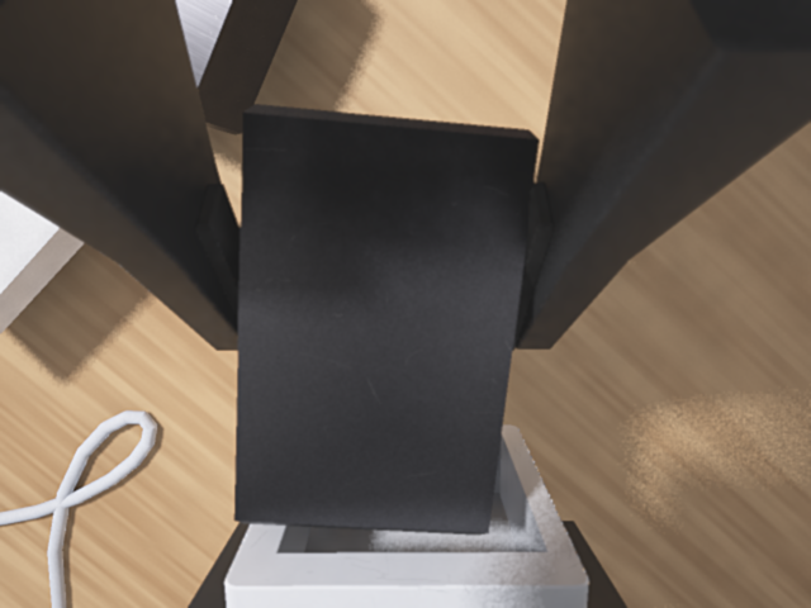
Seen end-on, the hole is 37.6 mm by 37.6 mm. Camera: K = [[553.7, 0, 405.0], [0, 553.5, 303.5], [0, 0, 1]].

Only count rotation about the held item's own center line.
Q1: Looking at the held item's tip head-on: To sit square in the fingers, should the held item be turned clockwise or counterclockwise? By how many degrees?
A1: 2° counterclockwise

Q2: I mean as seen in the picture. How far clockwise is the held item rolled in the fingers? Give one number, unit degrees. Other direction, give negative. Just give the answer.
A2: -2

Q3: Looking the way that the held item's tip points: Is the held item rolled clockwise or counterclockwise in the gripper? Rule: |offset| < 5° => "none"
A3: none

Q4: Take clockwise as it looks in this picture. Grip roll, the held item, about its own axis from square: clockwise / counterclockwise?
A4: Counterclockwise

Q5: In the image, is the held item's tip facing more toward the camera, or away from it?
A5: Away
